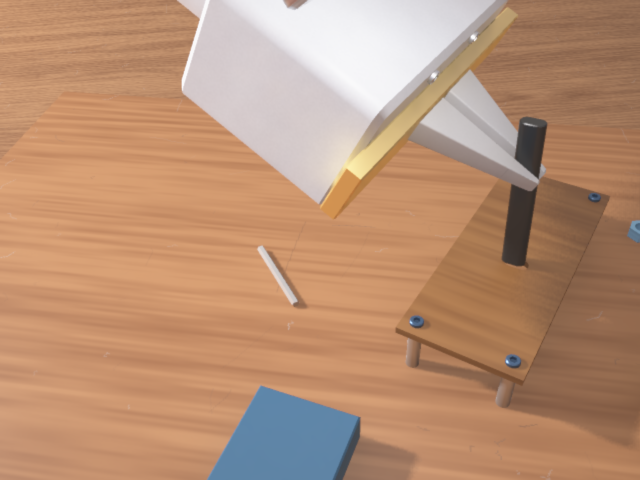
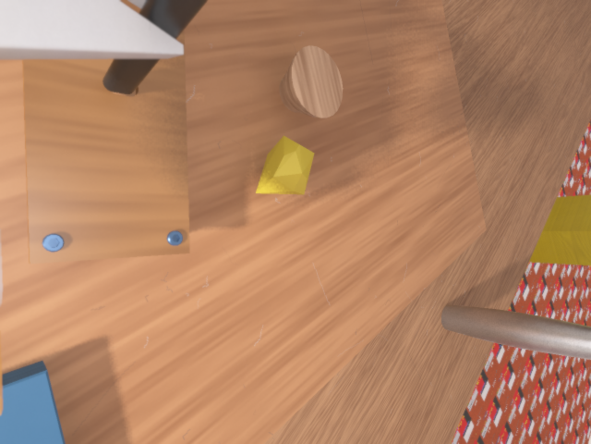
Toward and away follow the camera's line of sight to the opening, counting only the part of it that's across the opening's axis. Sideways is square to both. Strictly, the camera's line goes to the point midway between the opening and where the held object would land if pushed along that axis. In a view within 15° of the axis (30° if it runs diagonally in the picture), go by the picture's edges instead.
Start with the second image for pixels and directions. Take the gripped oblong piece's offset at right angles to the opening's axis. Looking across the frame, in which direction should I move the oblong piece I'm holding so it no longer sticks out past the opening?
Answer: To the right.
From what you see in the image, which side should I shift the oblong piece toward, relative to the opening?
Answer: The right
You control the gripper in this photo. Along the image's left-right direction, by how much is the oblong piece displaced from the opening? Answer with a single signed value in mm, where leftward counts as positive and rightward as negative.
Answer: +1.2 mm
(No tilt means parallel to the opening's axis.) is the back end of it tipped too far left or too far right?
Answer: left
